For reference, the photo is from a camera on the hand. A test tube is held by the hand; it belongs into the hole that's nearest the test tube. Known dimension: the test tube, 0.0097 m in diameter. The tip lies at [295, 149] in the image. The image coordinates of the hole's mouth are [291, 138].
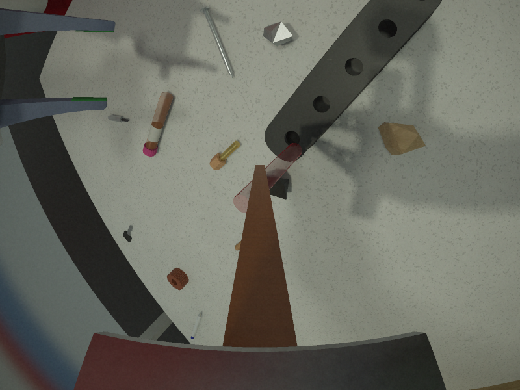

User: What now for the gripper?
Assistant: Tilt the test tube's rear end 4° up in the image, pivoting on its tip. Shift the test tube 11 mm left. Then slide it straight in.
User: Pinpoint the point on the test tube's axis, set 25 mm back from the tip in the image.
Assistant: [281, 164]
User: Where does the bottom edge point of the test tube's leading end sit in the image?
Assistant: [295, 155]
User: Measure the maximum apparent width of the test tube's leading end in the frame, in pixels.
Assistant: 13
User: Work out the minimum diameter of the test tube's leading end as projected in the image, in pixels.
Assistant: 11
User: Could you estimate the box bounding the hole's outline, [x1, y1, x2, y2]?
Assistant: [284, 130, 299, 146]
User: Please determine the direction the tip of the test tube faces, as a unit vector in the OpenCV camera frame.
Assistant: [0.45, -0.49, 0.75]
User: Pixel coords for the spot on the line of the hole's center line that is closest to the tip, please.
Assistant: [280, 147]
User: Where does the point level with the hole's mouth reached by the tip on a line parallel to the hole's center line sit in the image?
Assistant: [306, 140]
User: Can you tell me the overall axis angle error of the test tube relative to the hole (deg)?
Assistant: 4
